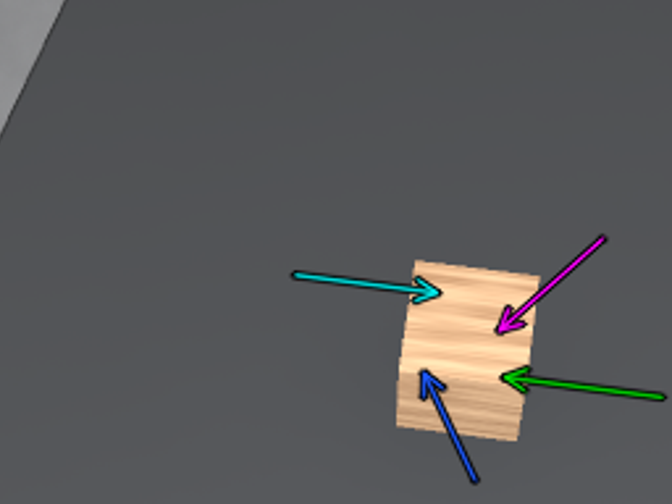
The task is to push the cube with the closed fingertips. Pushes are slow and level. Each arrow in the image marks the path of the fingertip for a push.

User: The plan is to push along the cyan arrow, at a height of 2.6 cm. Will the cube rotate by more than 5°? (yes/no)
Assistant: yes
